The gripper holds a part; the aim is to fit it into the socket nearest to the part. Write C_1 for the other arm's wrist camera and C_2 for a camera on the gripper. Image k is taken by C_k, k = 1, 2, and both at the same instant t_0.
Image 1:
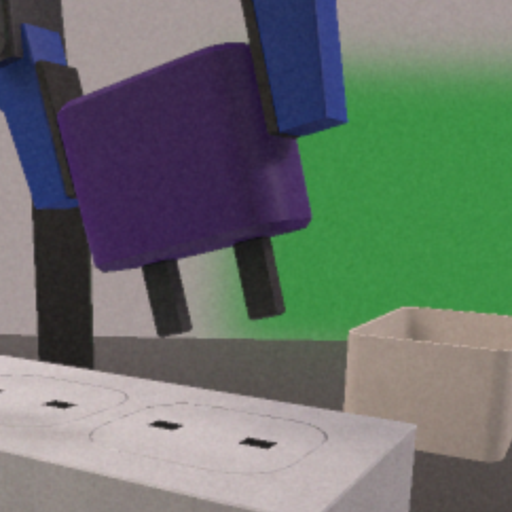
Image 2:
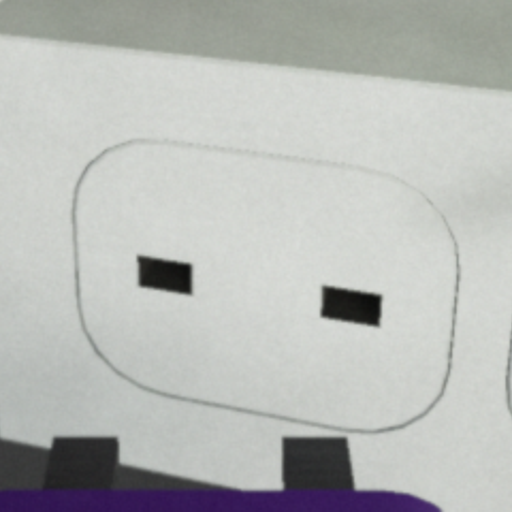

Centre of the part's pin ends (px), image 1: x=220, y=326
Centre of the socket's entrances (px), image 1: x=210, y=433
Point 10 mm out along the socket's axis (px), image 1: x=211, y=386
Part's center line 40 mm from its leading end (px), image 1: x=174, y=122
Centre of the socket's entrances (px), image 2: x=255, y=290
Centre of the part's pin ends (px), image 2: x=200, y=448
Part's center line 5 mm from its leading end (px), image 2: x=199, y=488
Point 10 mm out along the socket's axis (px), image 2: x=234, y=346
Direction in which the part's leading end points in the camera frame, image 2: [0.00, -0.34, 0.94]
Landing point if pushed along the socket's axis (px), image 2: x=253, y=310
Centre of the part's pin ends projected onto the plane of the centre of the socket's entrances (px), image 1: x=218, y=430
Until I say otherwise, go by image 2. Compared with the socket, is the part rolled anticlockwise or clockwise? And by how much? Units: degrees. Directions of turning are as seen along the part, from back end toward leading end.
0 degrees
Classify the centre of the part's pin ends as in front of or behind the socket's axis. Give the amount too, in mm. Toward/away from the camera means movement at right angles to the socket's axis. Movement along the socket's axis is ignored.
Behind, 3 mm
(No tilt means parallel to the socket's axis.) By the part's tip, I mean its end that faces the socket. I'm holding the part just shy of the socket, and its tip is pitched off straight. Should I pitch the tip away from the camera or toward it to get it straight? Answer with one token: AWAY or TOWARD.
TOWARD
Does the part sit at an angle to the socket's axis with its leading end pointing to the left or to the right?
Left
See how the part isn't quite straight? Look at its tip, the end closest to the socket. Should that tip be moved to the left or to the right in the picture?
Right
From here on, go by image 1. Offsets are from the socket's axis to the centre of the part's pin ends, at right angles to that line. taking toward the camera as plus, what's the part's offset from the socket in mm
-2 mm
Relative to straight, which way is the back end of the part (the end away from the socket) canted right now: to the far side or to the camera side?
Far side
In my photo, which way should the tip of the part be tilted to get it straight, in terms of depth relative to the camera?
Away from the camera
